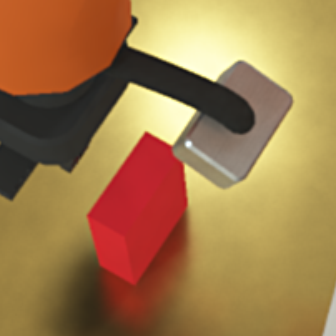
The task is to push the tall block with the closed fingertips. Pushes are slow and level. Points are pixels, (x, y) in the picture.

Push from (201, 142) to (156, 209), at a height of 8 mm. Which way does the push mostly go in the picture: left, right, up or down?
down

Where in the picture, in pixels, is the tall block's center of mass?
(140, 210)

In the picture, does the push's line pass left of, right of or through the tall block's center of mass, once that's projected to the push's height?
Through it

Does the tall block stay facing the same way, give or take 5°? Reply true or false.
true
